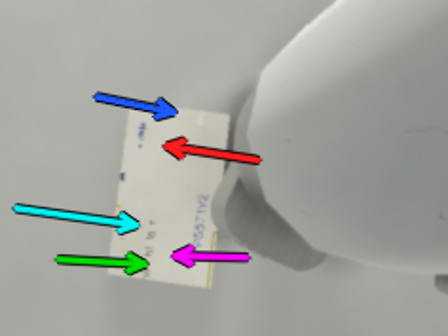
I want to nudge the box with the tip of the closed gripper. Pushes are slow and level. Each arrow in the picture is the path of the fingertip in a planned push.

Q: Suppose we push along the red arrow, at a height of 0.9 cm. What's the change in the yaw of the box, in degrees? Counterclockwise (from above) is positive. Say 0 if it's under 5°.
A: 33

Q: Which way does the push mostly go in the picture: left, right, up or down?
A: left
